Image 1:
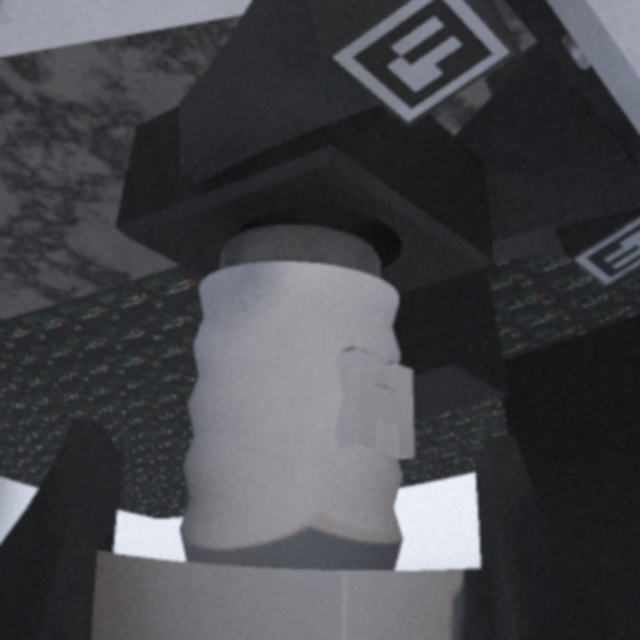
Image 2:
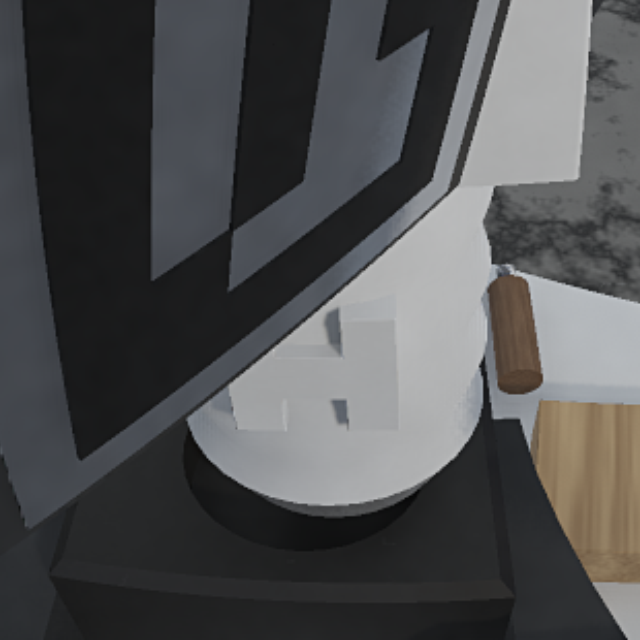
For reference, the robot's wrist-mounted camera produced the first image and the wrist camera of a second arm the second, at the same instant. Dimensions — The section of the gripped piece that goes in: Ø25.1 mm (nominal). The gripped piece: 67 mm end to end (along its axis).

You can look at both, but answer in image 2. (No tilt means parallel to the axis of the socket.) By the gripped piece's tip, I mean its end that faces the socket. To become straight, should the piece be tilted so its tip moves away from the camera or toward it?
It should be tilted so its tip moves away from the camera.
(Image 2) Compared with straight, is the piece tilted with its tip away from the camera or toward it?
It's tilted with its tip toward the camera.
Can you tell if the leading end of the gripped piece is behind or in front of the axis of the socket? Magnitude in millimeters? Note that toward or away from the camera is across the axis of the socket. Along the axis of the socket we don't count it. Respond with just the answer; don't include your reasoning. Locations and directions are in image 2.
1 mm behind
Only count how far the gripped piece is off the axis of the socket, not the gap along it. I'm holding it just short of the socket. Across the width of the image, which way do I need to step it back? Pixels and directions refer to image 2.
To the left.
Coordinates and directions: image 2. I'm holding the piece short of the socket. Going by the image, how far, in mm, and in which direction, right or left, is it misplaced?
4 mm, right
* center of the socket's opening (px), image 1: [319, 247]
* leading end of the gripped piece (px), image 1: [300, 256]
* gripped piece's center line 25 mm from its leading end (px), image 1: [294, 408]
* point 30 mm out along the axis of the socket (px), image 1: [314, 424]
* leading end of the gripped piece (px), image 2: [337, 429]
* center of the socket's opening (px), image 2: [305, 449]
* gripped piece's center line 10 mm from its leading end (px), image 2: [331, 370]
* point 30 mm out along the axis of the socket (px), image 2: [290, 255]
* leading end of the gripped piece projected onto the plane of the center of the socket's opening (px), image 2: [338, 444]
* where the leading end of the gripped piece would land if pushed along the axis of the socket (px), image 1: [301, 240]
